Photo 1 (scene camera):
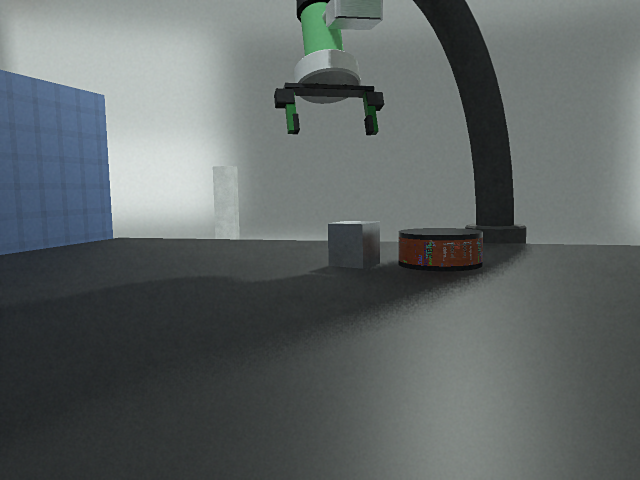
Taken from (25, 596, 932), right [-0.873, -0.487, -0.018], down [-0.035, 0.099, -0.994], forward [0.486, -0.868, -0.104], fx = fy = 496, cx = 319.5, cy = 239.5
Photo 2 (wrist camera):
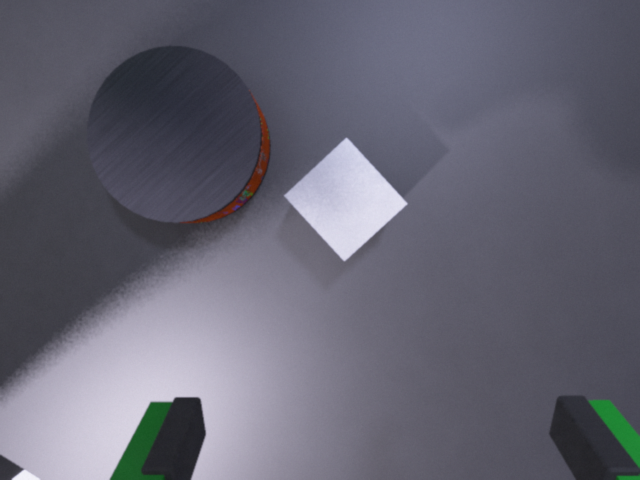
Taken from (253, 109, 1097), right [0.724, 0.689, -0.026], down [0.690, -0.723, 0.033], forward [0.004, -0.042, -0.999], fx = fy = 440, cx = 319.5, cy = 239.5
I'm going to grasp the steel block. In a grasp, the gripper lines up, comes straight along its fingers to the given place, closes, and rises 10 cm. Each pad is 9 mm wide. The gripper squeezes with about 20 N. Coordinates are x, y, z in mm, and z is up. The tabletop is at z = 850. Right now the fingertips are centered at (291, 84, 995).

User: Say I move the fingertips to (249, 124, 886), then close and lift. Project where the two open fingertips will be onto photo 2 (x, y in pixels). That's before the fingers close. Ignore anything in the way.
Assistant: (262, 199) and (433, 197)

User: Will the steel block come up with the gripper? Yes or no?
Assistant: Yes
